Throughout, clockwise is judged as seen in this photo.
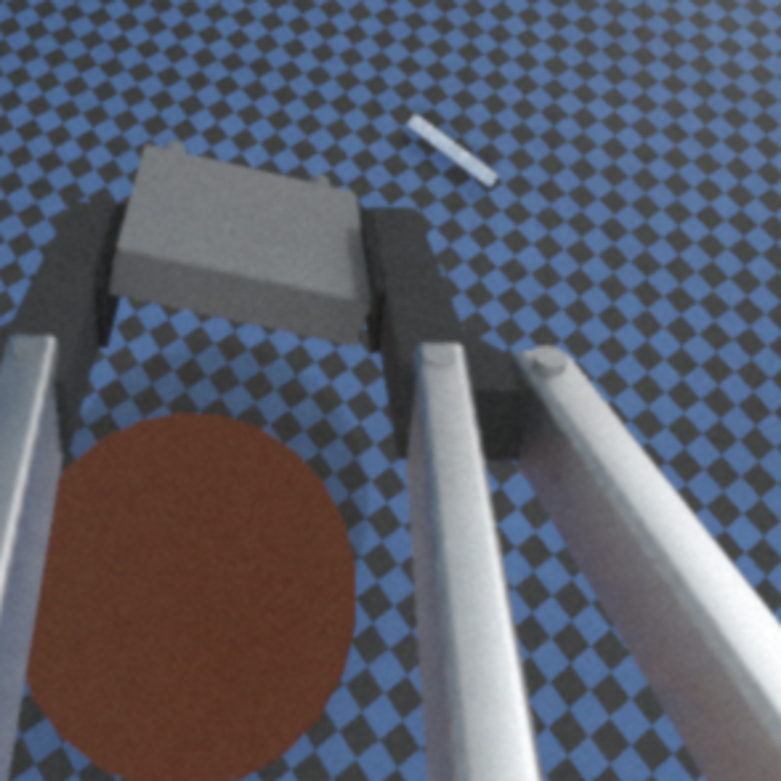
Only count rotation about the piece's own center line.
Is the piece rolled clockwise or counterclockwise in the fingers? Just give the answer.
Clockwise

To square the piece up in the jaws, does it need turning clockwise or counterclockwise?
Counterclockwise

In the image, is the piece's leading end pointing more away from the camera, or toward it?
Away
